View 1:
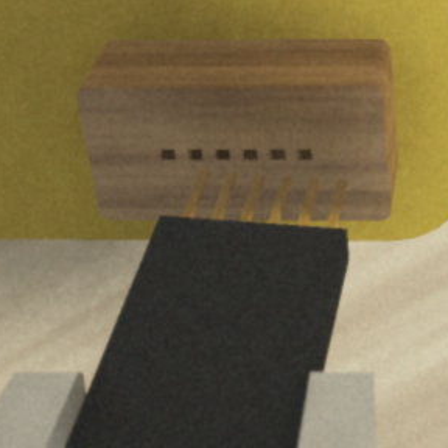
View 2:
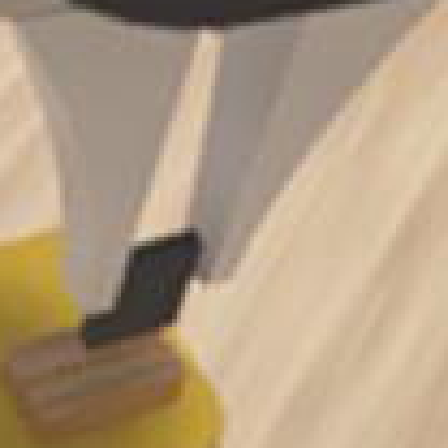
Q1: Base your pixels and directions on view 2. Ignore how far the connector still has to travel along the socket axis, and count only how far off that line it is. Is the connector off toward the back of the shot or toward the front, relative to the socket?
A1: Toward the back

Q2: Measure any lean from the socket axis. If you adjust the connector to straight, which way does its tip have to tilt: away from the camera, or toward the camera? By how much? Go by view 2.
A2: Toward the camera, 6 degrees

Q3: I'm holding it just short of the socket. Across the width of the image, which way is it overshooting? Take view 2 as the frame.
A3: To the right.

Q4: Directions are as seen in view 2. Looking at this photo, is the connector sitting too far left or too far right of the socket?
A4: It's sitting too far right.

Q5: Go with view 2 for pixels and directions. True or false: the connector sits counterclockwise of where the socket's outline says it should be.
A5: False.

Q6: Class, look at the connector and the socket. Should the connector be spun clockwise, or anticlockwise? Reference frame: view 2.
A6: anticlockwise

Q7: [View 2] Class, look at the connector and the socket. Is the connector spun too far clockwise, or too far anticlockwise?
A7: clockwise
